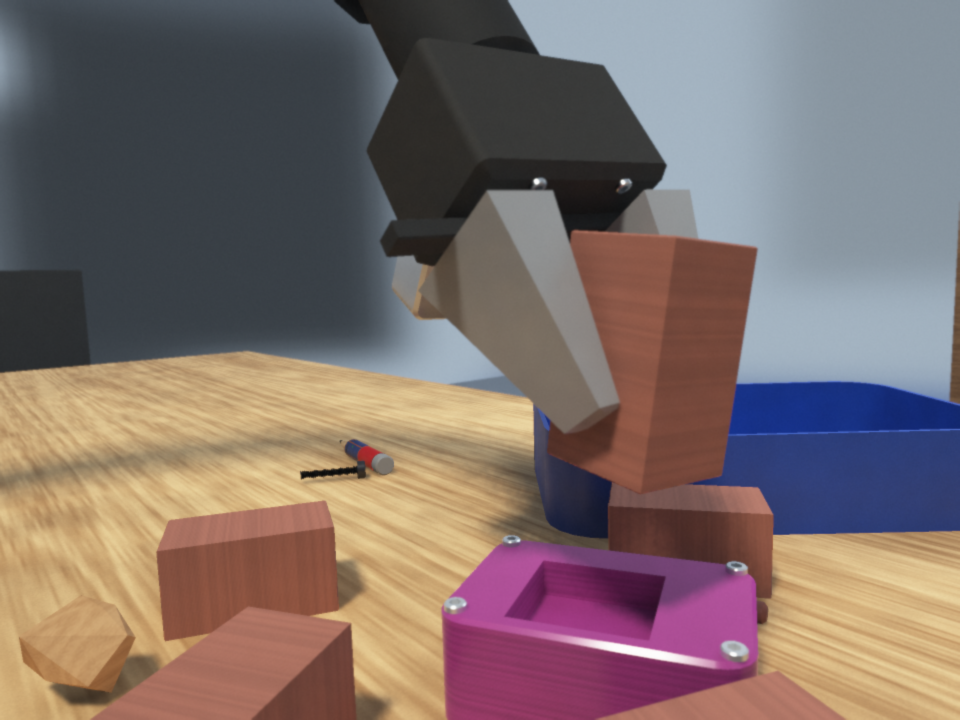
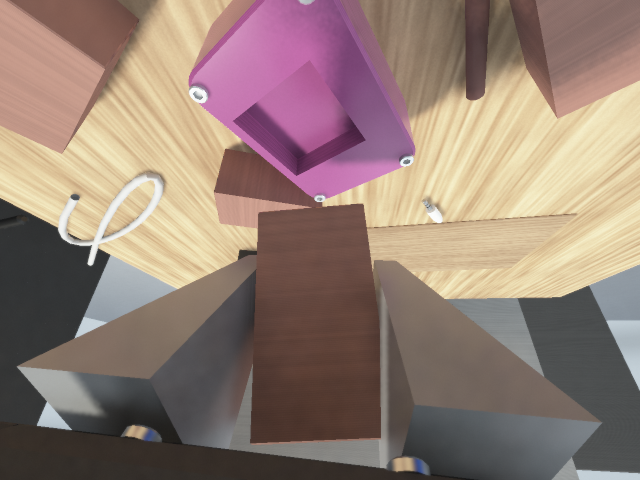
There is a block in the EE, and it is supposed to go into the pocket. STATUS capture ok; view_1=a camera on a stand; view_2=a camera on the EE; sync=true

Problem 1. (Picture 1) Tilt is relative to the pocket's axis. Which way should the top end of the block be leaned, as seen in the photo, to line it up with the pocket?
Left
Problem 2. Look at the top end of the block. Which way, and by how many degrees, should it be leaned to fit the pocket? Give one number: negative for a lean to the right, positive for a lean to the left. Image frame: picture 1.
+7°
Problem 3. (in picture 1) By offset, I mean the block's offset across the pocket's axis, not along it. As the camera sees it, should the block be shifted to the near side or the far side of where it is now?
the far side
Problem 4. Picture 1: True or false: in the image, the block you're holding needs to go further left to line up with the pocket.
True
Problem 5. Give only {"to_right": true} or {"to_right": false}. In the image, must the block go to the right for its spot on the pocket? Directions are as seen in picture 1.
{"to_right": false}
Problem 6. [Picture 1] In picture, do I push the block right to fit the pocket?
No
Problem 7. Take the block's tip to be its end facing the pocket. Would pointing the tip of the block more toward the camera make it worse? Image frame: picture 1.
No
